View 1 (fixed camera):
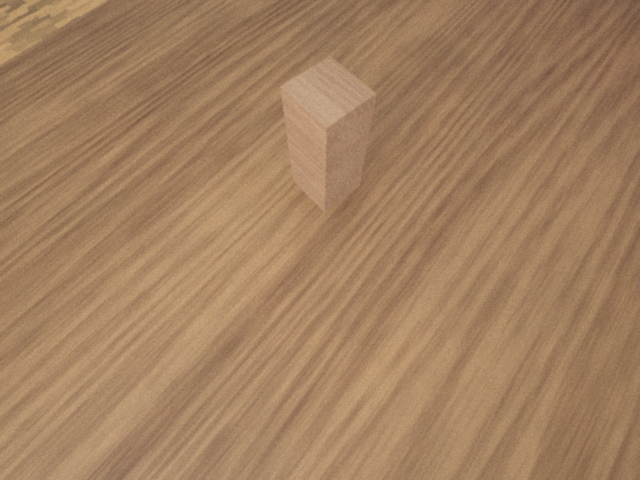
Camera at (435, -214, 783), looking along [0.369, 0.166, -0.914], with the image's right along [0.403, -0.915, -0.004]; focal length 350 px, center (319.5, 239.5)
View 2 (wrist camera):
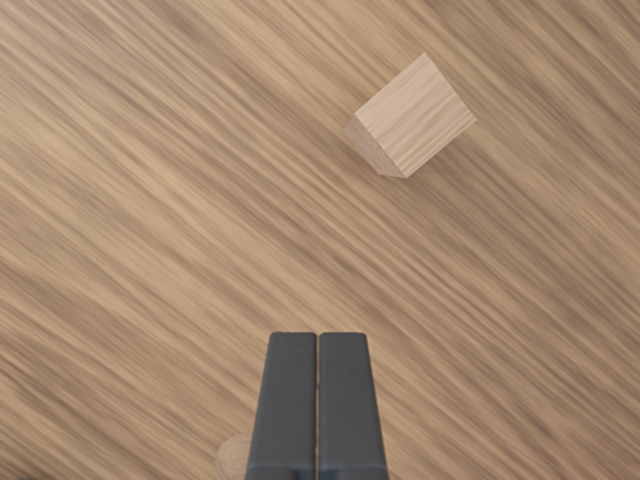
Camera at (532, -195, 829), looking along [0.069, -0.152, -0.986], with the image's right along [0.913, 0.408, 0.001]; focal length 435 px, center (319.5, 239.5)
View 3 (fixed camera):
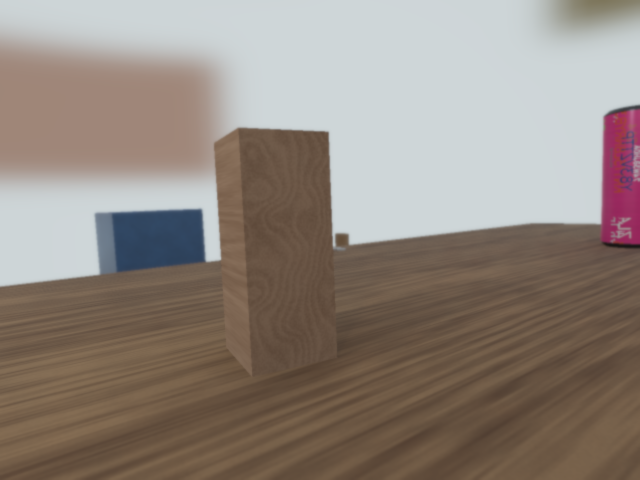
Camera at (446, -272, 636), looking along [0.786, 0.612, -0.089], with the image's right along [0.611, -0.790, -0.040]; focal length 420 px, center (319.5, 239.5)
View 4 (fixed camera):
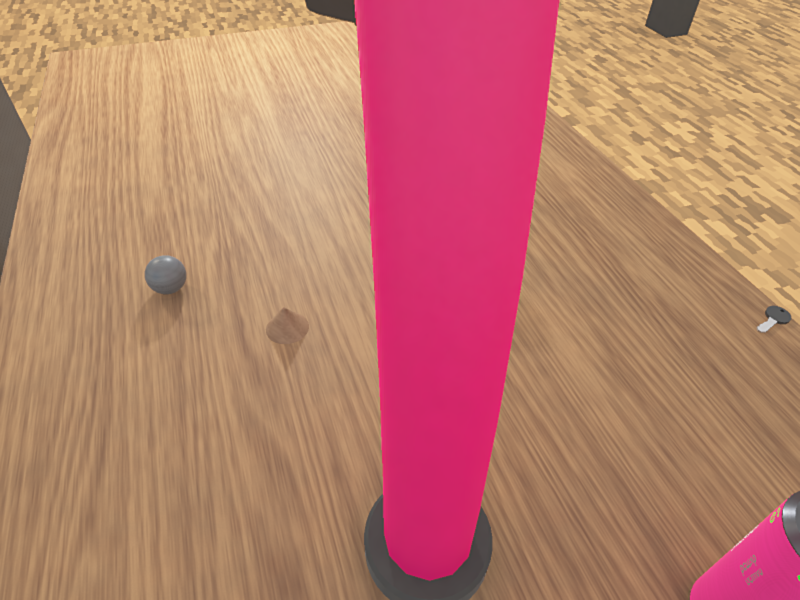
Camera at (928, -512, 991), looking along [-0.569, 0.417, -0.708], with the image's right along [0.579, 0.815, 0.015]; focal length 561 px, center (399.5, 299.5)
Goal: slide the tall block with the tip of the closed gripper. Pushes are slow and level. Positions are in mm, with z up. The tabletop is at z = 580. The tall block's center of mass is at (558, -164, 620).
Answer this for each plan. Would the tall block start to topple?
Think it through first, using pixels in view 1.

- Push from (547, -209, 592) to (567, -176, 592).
Center of mass: (327, 144)
Path: (386, 210) to (349, 167)
The push is 12 mm up, and the edge of the base is 19 mm past the center of mass.
Tipping takes table friction over about 1.6, and most tables have less.
Answer: No
